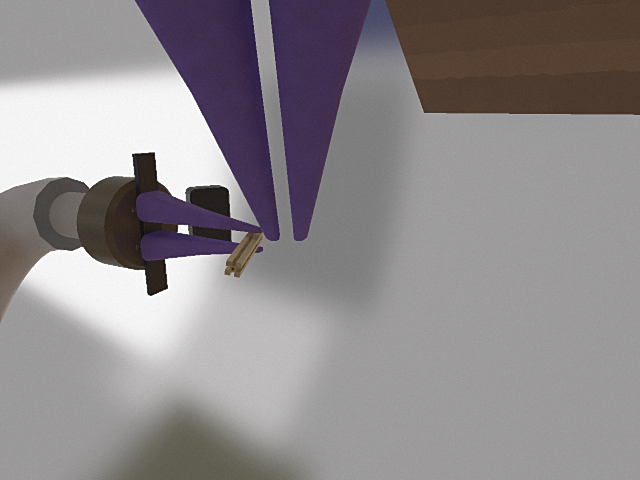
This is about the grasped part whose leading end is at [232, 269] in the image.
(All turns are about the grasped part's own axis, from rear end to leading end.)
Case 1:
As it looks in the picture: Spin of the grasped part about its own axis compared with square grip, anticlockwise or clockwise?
Clockwise

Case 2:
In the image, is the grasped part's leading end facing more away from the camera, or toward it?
Toward
